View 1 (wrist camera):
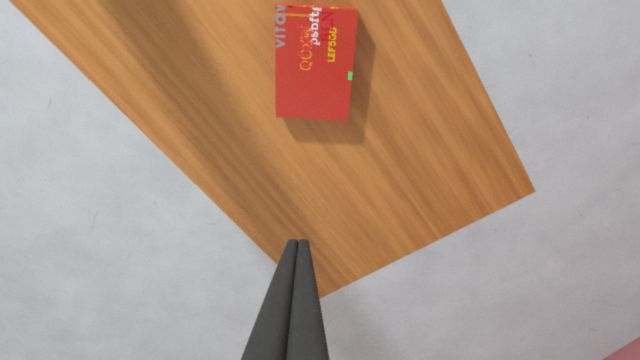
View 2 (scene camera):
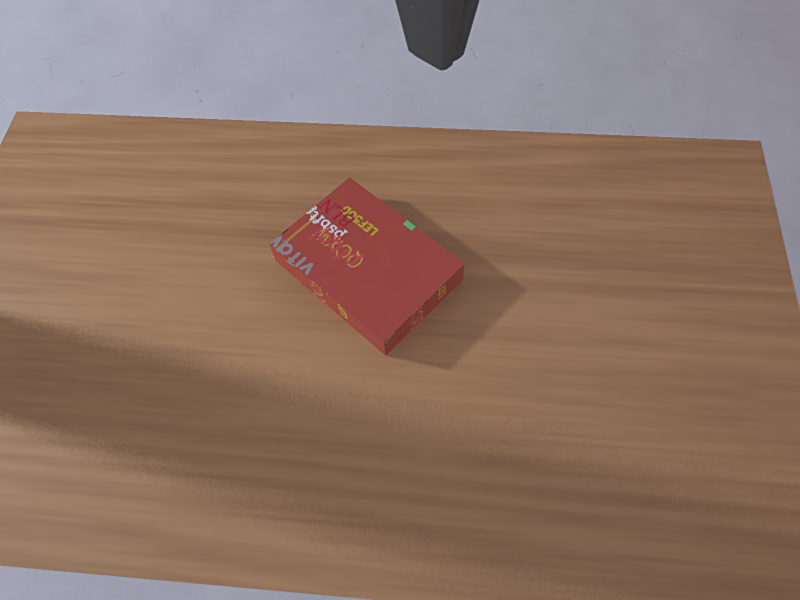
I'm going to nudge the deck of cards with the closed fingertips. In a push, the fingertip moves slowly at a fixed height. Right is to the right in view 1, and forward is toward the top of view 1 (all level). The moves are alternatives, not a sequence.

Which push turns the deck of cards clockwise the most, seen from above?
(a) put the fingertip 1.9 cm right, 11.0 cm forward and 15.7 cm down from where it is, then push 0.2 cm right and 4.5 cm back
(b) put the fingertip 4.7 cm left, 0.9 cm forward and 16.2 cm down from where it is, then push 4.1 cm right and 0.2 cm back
(a)

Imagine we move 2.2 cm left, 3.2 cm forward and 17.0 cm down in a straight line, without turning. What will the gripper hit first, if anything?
The deck of cards

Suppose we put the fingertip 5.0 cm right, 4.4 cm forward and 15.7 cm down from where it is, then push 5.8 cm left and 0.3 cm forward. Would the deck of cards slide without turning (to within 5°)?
Yes.

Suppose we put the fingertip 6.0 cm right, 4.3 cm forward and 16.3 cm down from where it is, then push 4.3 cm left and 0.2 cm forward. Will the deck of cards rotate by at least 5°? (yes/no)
no

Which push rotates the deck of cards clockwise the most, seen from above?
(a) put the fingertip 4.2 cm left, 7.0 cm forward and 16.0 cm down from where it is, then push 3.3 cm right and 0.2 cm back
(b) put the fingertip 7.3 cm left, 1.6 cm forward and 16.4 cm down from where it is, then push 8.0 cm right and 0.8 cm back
(a)

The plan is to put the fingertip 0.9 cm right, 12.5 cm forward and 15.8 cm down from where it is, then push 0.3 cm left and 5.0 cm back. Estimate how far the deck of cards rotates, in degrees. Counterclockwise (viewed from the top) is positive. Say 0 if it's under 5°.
0

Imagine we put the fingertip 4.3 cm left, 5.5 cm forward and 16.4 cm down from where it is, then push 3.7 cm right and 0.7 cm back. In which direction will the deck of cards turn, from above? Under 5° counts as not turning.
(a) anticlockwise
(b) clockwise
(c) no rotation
c

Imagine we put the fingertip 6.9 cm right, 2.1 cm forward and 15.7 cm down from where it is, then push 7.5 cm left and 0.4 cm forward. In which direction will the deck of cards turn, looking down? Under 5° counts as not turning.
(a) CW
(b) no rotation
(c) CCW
a

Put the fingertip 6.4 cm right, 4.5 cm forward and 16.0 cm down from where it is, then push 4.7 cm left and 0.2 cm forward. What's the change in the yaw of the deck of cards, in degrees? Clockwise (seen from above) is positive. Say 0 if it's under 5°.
0

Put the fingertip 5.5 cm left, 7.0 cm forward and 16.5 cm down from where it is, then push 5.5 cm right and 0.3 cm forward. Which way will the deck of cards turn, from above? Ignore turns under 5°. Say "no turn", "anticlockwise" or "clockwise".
clockwise

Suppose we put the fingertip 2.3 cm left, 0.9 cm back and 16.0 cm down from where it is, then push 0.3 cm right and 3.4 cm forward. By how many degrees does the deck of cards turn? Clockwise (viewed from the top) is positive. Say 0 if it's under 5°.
13

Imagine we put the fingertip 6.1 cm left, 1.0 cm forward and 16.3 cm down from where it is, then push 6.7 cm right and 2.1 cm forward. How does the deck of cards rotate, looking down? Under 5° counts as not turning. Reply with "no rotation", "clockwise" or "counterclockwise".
counterclockwise
